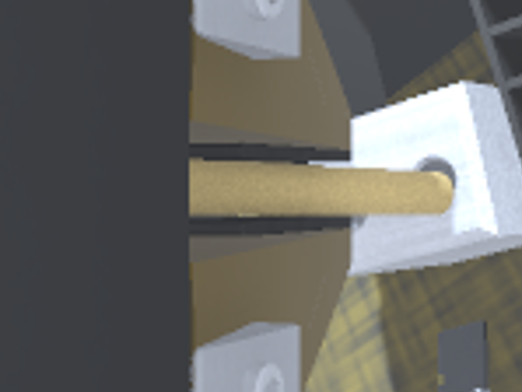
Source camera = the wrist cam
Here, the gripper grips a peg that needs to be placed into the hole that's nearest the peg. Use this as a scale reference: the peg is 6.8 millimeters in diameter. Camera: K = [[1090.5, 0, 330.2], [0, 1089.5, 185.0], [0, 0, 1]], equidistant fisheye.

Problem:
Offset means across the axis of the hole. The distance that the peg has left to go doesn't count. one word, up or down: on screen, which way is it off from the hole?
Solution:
down
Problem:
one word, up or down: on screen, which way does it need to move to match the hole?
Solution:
up
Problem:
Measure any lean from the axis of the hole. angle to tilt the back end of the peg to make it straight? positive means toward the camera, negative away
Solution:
+4°
